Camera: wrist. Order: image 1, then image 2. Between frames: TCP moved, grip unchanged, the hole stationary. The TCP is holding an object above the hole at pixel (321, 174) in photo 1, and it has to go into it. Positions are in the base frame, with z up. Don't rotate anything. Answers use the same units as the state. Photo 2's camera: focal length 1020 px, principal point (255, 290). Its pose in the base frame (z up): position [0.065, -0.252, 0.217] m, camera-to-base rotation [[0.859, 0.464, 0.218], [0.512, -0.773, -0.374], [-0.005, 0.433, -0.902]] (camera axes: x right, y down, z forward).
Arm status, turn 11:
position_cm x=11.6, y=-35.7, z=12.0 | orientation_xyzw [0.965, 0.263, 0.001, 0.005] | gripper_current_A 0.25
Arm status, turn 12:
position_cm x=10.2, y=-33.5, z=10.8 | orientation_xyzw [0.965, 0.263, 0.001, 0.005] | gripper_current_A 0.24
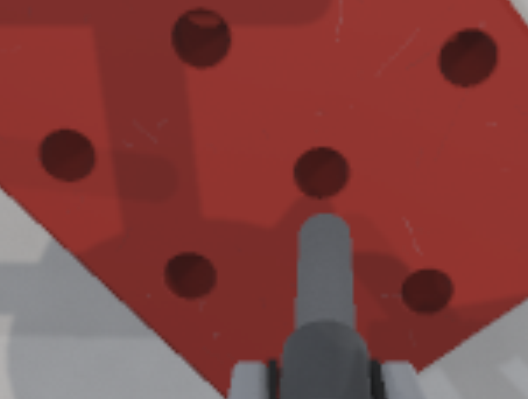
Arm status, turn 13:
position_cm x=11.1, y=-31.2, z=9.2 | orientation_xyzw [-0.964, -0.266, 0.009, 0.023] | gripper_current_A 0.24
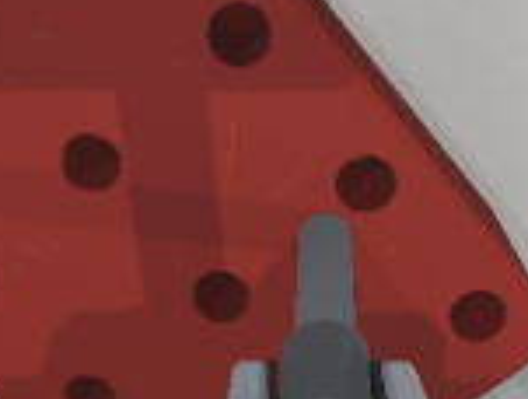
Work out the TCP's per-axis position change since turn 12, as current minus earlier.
x=0.9, y=2.3, z=-1.6
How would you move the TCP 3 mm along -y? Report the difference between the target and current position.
x=0.0, y=-0.3, z=0.0
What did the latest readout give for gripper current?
0.24 A
